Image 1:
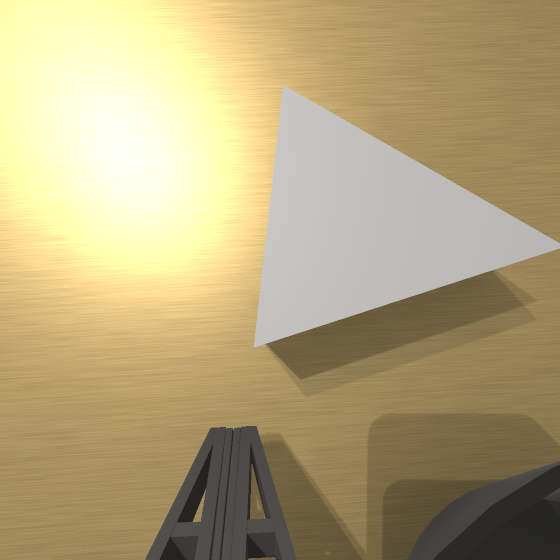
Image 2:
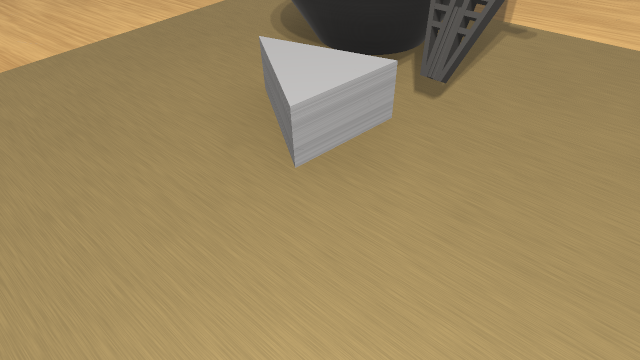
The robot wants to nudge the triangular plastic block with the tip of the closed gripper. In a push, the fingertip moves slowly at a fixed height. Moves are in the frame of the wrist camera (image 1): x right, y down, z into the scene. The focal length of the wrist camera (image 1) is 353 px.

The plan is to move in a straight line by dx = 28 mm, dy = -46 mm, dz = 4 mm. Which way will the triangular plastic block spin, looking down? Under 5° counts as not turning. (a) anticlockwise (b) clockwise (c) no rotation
b

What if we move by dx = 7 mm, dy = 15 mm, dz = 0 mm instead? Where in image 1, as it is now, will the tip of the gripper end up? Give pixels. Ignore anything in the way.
(259, 491)

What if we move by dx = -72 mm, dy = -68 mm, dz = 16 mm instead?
(11, 198)
